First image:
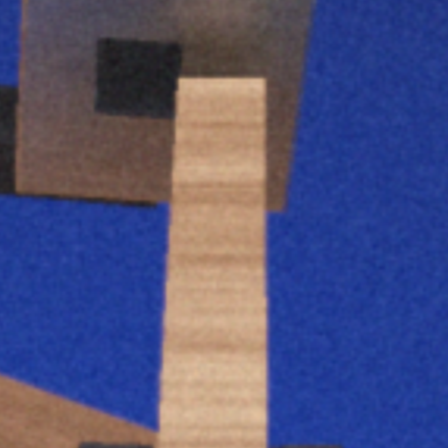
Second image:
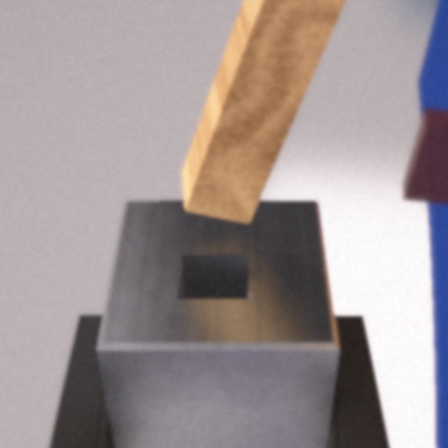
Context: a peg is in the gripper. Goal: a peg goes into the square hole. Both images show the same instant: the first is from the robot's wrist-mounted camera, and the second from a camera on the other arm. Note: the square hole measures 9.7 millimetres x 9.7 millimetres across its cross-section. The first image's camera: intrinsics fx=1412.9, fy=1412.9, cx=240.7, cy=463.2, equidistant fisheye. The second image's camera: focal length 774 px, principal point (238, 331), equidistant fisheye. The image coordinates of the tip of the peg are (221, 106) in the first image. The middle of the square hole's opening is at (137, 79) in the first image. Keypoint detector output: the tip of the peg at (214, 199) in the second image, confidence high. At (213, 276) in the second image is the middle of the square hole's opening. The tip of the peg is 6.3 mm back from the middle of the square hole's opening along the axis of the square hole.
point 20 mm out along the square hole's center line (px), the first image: (130, 153)
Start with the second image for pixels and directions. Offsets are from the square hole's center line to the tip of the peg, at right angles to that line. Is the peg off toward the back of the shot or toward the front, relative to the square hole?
Toward the back
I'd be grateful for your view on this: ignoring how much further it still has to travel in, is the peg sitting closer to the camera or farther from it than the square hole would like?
farther
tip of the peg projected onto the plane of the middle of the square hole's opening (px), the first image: (220, 85)
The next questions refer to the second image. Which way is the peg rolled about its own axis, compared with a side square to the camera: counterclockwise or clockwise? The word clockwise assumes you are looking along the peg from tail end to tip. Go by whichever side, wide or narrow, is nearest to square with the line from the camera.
counterclockwise
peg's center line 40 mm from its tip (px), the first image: (214, 396)
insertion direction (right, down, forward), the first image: [-0.03, -0.62, 0.79]
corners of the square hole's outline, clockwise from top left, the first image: (98, 37), (183, 43), (176, 120), (93, 114)
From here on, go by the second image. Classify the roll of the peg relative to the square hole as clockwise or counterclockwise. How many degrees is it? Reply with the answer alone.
counterclockwise, 6 degrees
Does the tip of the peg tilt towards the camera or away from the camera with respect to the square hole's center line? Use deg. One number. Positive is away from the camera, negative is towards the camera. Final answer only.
1
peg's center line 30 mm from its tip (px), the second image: (287, 12)
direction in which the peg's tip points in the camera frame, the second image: [-0.32, 0.68, 0.66]
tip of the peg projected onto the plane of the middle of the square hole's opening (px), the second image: (215, 234)
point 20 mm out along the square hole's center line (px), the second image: (210, 151)
